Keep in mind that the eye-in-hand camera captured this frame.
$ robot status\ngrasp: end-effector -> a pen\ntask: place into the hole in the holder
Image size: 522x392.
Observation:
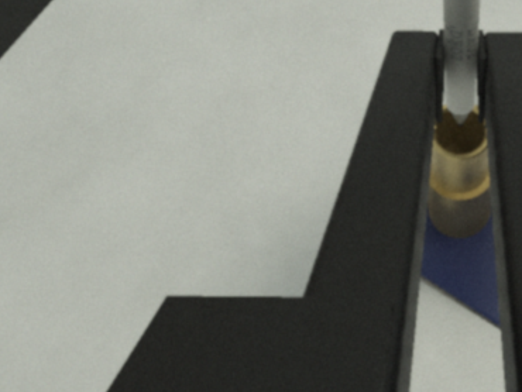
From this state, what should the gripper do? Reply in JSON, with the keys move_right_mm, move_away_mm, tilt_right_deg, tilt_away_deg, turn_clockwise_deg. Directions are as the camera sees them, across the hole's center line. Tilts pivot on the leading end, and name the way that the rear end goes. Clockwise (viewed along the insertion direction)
{"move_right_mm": 0.0, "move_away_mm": 0.4, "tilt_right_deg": 0, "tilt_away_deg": 0, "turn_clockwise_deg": 0}
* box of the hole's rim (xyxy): [434, 106, 485, 152]
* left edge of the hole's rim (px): (434, 129)
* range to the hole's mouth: 18.8 cm
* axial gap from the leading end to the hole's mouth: 2.9 mm
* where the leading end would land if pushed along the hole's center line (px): (460, 130)
